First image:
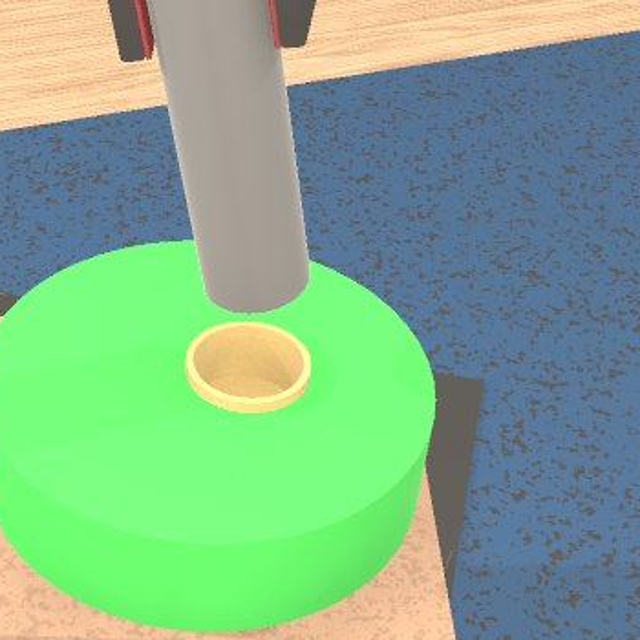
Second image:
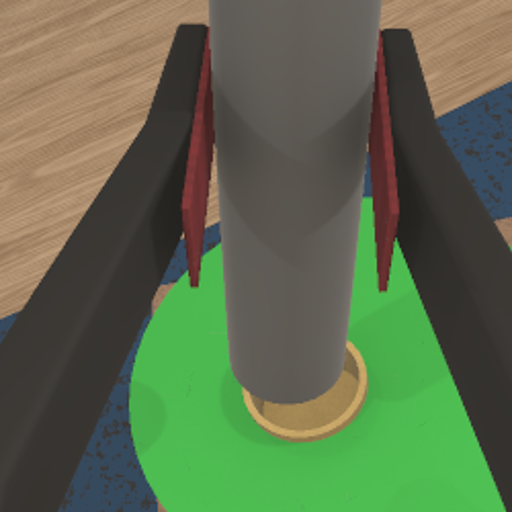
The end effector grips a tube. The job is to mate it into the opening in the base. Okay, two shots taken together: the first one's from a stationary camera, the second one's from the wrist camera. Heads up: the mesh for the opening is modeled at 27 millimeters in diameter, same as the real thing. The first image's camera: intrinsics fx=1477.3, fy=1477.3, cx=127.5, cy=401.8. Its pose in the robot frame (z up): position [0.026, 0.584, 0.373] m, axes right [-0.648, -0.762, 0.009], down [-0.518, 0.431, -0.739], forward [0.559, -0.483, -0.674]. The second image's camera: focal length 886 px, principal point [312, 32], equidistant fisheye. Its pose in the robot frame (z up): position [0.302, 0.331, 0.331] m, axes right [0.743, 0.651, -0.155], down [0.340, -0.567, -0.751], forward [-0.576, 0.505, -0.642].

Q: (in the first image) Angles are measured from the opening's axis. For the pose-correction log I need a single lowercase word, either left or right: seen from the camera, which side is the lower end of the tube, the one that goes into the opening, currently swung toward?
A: right

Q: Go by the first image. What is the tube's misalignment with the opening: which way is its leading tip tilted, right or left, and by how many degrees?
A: Right, 11 degrees

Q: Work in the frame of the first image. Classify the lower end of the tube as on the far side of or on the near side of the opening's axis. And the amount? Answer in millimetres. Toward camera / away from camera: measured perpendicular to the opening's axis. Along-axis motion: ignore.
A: 4.6 mm to the far side

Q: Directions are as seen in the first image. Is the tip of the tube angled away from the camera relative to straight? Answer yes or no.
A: yes
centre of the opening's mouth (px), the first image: [248, 361]
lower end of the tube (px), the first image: [256, 277]
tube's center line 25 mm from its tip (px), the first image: [242, 193]
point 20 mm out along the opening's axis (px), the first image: [254, 296]
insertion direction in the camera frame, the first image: [-0.01, 0.74, 0.67]
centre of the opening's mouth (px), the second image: [303, 380]
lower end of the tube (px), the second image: [287, 355]
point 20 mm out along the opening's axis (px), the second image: [289, 341]
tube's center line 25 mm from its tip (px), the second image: [288, 287]
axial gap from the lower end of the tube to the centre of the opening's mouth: 21.9 mm
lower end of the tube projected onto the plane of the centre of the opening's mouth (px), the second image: [303, 397]
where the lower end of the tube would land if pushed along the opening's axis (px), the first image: [250, 348]
